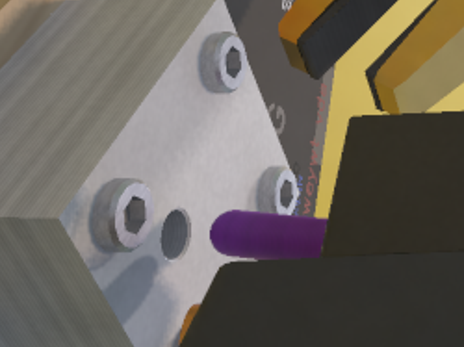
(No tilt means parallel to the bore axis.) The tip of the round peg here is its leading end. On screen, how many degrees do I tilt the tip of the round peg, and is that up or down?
4°, down

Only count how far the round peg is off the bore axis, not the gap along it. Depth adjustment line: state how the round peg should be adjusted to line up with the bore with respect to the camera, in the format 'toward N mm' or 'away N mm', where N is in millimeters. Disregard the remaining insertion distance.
toward 1.9 mm

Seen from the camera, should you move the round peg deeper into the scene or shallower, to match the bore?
Shallower

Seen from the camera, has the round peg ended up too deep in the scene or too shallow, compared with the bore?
Too deep

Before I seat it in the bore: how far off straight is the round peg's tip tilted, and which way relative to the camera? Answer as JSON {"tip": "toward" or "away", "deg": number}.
{"tip": "away", "deg": 12}

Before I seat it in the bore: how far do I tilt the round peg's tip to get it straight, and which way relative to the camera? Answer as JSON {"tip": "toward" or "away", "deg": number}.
{"tip": "toward", "deg": 12}

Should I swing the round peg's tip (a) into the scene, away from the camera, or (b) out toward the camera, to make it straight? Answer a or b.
b
